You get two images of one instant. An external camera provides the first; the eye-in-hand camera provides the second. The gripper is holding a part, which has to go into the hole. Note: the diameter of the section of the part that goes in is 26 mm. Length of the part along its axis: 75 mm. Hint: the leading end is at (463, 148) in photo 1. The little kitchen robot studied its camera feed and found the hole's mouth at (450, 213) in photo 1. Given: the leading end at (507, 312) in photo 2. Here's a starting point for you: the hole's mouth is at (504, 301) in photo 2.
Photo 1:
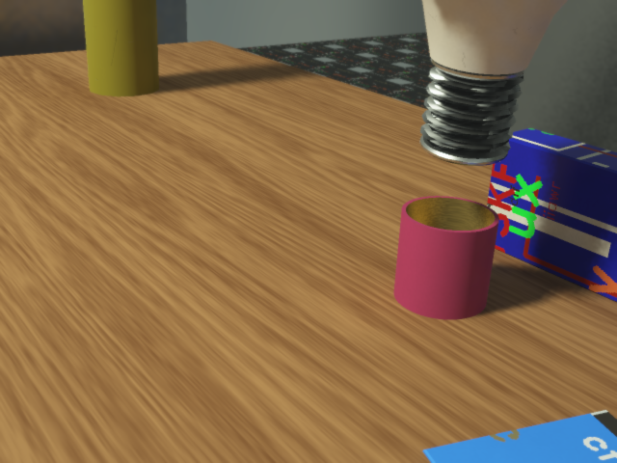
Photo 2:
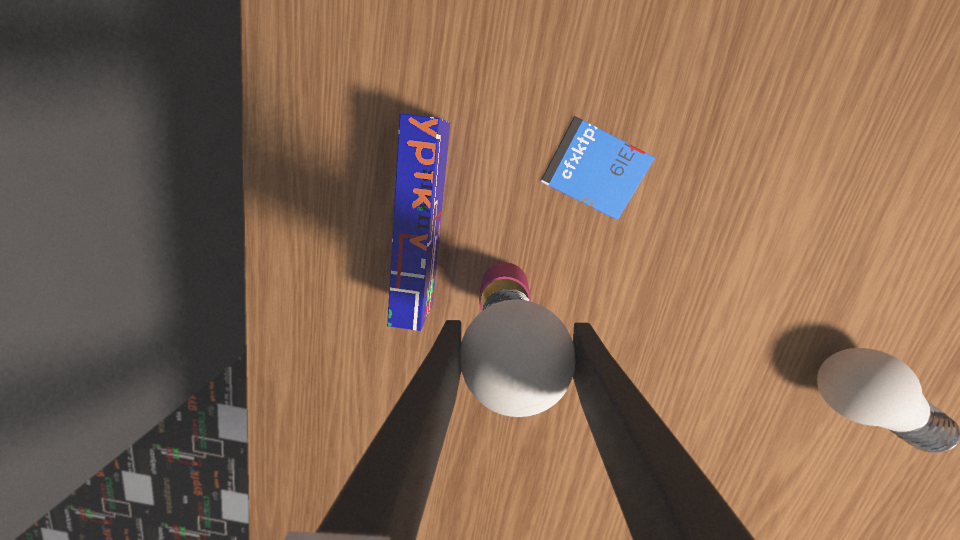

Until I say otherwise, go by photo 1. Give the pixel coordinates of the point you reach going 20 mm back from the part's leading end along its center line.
(474, 81)
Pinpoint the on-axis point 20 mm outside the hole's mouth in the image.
(457, 149)
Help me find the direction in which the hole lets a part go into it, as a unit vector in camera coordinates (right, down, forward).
[-0.04, 0.91, 0.41]
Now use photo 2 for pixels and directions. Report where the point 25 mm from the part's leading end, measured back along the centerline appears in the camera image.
(510, 329)
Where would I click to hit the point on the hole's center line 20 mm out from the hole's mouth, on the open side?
(504, 315)
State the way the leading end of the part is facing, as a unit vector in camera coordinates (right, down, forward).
[0.01, -0.22, 0.97]
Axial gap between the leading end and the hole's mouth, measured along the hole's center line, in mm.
21.0 mm
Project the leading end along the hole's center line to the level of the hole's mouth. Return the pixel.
(506, 297)
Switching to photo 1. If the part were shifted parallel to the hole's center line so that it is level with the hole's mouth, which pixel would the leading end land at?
(454, 216)
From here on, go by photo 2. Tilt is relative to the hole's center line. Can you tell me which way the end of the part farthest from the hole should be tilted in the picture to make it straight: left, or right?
Left
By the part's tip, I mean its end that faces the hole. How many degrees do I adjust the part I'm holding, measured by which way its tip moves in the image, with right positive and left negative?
4°
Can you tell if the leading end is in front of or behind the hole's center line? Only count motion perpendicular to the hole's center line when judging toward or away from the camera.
in front
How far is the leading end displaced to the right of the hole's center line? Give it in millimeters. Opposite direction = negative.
1.2
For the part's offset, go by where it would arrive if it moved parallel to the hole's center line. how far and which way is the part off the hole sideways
1.2 mm right
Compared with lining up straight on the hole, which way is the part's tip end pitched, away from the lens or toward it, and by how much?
Away from the lens, 5°
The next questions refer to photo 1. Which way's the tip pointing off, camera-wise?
Away from the camera.
